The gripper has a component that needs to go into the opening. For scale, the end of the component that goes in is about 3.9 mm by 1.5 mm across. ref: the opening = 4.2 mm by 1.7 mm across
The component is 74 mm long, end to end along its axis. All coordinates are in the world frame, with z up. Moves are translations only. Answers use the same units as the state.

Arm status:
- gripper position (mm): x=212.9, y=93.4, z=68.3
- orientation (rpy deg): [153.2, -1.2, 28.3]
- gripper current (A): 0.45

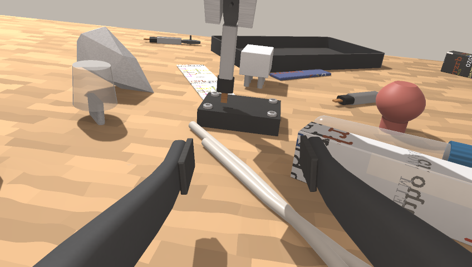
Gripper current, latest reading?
0.45 A
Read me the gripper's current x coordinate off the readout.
212.9
